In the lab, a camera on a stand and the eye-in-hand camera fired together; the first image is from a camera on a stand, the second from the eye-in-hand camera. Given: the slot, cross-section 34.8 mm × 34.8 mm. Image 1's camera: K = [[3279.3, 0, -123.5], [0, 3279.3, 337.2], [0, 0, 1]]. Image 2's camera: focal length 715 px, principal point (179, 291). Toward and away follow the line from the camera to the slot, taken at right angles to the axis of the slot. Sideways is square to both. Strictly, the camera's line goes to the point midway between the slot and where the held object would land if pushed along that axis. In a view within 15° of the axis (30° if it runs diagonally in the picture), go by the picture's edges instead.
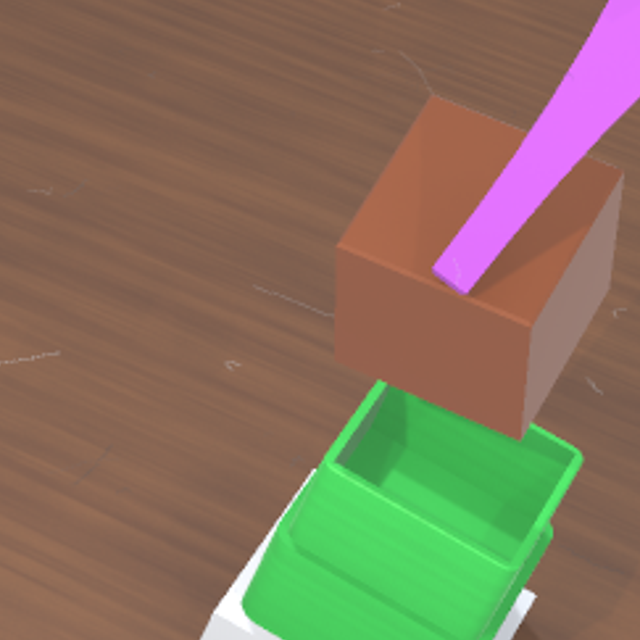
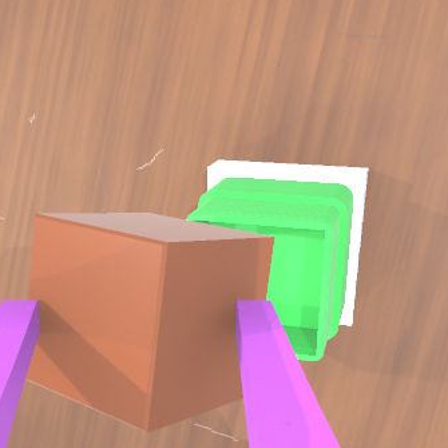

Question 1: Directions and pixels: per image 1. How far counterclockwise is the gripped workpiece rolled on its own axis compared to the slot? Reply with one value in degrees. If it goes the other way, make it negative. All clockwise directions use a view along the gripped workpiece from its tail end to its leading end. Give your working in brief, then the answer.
Across its leading end, its midline runs from (384, 289) to (561, 364)
Matched to the slot, that would run from (383, 291) to (562, 362)
So it's rolled about 1° clockwise
Final answer: -1

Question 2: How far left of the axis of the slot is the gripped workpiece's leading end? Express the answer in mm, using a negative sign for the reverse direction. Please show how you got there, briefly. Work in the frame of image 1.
Leading end at (472, 326), slot at (456, 457)
Gap along the axis ≈ 31.6 mm
Pushed straight in, it lands at (406, 453)
Its miss has a component of 46.5 px left
Scale that way ≈ 5.75 px/mm
Offset = 46.5 / 5.75 = 8.1 mm
Final answer: 8.1

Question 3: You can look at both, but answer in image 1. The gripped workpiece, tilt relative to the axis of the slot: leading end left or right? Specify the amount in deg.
right, 12°

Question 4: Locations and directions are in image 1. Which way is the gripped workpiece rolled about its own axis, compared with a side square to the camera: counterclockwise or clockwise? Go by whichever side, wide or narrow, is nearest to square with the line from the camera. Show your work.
Across its leading end, its midline runs from (384, 289) to (561, 364)
Square to the camera, that would run from (374, 320) to (571, 333)
So it's rolled about 23° clockwise
Final answer: clockwise

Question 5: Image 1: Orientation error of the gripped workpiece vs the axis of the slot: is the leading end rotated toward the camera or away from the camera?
away

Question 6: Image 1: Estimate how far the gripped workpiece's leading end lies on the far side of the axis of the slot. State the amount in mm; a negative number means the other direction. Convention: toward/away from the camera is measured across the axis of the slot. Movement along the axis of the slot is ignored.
-5.3

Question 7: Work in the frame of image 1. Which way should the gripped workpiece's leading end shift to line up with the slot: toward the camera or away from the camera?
away
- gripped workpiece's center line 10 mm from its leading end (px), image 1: (474, 294)
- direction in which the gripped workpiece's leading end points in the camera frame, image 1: [0.11, 0.54, 0.83]
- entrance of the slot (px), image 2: (254, 288)
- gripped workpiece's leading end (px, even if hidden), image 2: (200, 299)
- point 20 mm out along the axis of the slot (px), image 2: (237, 315)
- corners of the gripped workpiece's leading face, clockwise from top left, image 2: (153, 215), (273, 239), (252, 390), (139, 350)
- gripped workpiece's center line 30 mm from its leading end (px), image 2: (106, 314)
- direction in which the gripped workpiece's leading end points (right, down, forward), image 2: [0.62, -0.09, 0.78]
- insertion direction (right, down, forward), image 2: [0.30, -0.33, 0.89]
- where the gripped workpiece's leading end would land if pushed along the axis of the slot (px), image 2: (233, 258)

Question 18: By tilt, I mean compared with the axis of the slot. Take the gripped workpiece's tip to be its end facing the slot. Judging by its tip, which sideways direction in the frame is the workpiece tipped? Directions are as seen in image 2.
Right

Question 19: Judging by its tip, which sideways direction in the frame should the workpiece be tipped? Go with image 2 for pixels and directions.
Left
